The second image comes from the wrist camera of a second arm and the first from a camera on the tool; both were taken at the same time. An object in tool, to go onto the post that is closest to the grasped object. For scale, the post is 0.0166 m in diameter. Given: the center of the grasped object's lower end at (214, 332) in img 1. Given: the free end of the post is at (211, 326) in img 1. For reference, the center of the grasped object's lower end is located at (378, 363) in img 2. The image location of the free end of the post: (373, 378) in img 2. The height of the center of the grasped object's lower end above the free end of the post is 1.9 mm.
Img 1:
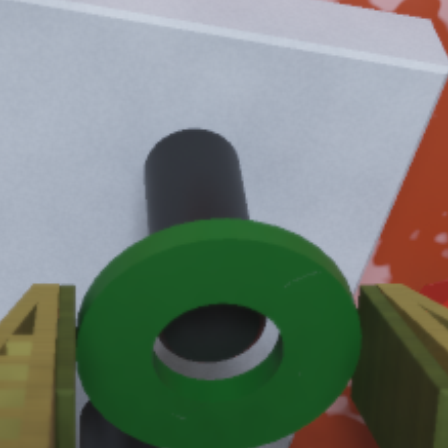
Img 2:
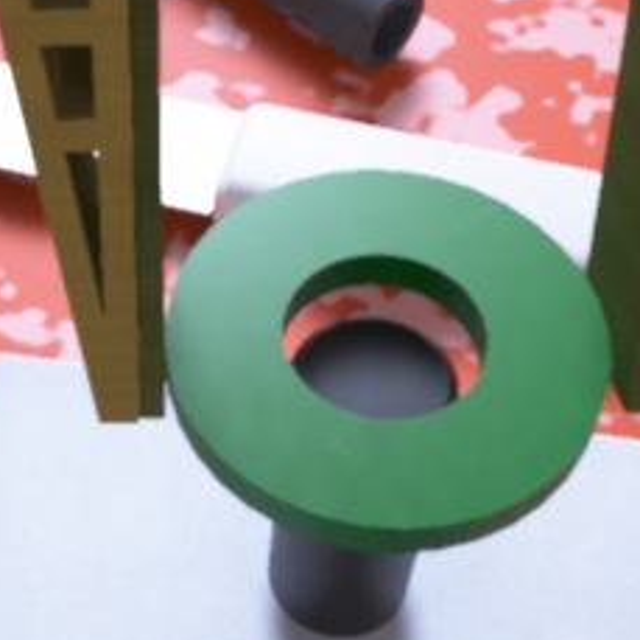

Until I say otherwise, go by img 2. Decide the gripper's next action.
It's lined up and straight, so push it straight on.
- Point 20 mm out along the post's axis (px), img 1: (223, 422)
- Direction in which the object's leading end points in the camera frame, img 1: [0.00, -0.66, 0.75]
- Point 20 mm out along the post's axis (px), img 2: (398, 248)
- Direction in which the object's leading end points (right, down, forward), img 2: [0.06, 0.57, 0.82]
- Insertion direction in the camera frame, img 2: [0.06, 0.57, 0.82]
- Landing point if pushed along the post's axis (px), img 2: (376, 374)
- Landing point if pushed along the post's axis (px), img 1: (213, 324)
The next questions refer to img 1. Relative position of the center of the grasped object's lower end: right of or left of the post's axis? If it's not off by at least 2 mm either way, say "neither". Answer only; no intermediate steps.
neither
